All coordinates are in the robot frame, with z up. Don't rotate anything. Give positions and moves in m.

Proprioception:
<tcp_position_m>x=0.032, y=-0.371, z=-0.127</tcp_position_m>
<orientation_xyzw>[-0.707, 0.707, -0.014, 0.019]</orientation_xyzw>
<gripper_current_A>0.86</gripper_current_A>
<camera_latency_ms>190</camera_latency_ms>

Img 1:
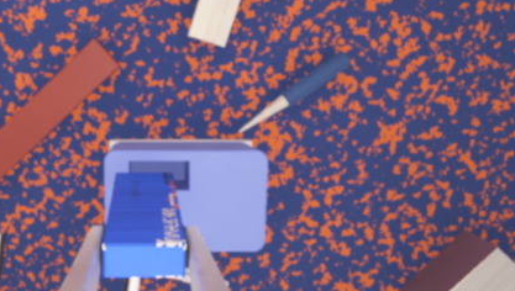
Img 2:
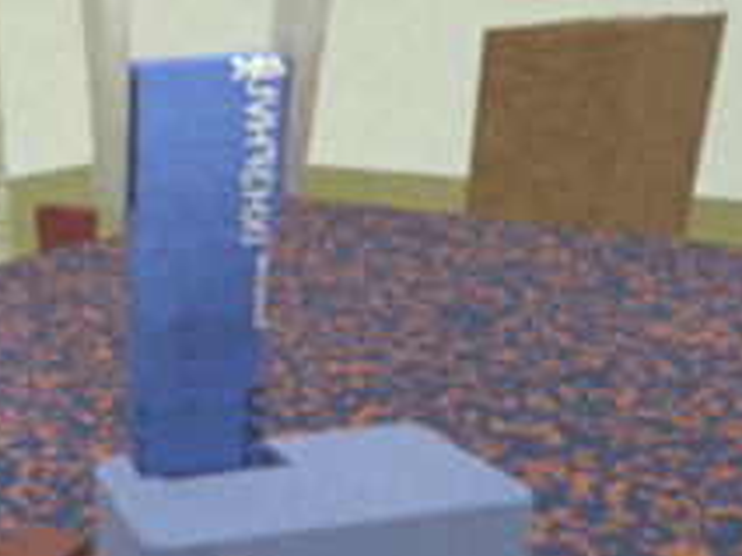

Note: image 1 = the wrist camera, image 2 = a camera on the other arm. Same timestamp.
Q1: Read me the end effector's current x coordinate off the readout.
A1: 0.032

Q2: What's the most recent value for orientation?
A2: [-0.707, 0.707, -0.014, 0.019]
